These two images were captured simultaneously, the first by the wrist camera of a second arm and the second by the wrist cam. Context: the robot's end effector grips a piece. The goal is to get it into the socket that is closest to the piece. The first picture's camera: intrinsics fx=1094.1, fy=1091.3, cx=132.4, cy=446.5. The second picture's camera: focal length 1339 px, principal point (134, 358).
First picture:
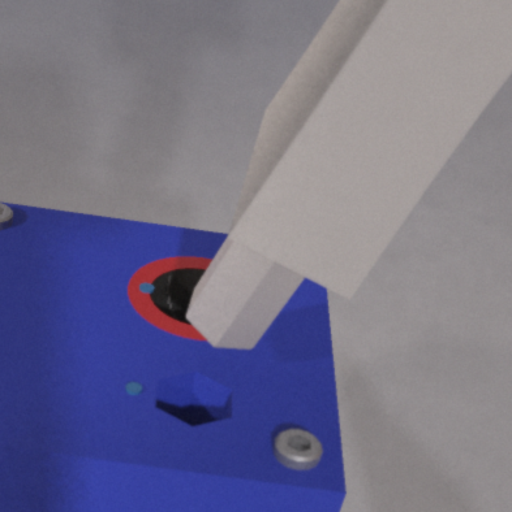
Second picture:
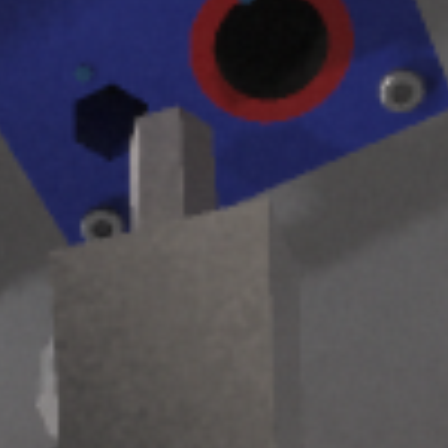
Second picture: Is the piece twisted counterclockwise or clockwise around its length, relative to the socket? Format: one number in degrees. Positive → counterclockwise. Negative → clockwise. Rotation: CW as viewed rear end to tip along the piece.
-7
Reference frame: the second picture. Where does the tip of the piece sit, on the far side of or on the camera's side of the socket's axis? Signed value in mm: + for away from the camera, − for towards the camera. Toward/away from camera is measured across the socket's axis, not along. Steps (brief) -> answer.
The second picture: tip at (170, 135), socket at (110, 122)
The first picture: tip at (221, 320), socket at (194, 398)
Let g be the gap along the axis, d the offset away from the second picture's camera, and s the offset to the right in the second picture
s ≈ 7.3 mm
In the second picture it looks 1.4 mm out along the axis: 0.42 g + 0.91 d - 0.05 s = 1.4
In the first picture it looks 9.9 mm out along the axis: 0.78 g - 0.22 d + 0.59 s = 9.9
Solving: g = 6.8 mm, d = -1.2 mm
So: -1.2
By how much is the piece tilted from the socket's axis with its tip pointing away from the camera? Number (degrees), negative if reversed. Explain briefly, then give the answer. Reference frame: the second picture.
Tip at (170, 135)
30 mm back along its center line: (178, 333)
If it were straight, that would be at (179, 262)
The difference has a component of 78.6 px away from the camera
At about 8.06 px/mm, that's 78.6 / 8.06 = 9.8 mm
Its rear end leans asin(9.8 / 30) = 19° that way, so its tip points towards the camera
So: -19
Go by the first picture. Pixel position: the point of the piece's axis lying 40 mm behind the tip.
(408, 48)
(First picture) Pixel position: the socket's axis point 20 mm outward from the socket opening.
(221, 257)
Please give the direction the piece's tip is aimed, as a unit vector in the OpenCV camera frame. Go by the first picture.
[-0.38, 0.56, 0.73]
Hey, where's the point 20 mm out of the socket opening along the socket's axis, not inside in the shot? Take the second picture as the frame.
(109, 197)
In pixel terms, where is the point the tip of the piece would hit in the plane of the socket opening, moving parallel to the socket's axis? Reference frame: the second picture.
(169, 112)
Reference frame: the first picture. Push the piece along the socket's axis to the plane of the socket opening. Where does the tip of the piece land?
(212, 364)
